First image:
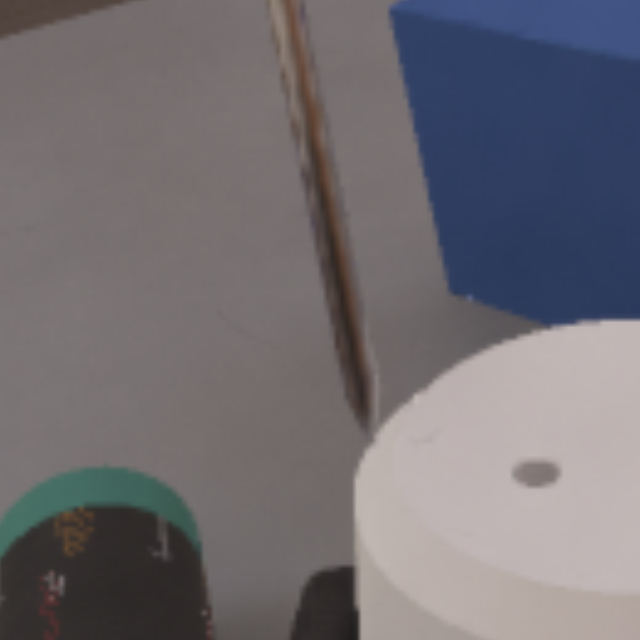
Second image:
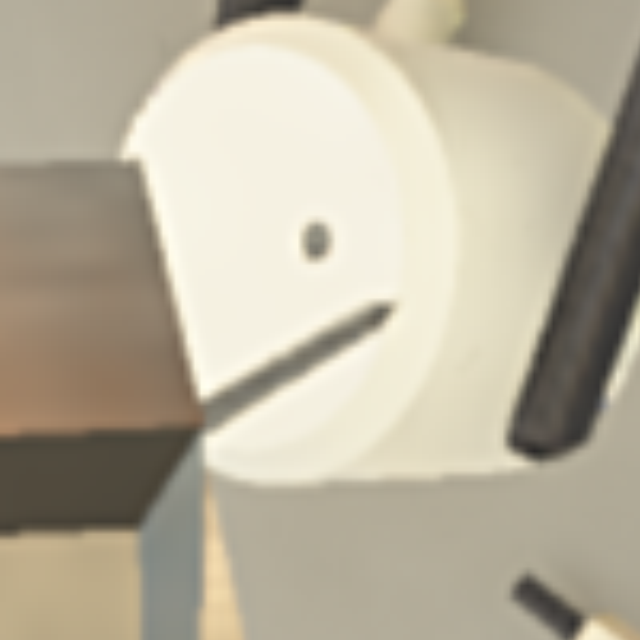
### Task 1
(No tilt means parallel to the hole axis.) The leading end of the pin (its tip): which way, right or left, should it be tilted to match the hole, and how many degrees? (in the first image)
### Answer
Left, 10°
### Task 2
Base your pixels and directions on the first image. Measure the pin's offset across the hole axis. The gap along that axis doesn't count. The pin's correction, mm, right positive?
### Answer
9.3 mm
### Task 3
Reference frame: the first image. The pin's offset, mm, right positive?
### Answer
-9.3 mm
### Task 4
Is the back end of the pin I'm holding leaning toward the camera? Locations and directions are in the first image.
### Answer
No.
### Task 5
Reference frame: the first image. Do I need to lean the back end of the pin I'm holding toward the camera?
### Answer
Yes.
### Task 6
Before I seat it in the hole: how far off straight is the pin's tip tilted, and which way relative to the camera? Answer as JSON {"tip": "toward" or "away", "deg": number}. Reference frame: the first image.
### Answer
{"tip": "toward", "deg": 19}
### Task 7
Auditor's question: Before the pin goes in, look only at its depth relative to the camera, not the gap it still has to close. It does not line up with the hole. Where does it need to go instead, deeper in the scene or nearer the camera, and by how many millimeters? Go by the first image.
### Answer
Nearer the camera, 1.2 mm
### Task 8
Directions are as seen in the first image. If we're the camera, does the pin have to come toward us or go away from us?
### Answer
toward us
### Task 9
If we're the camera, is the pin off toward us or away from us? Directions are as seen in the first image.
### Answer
away from us
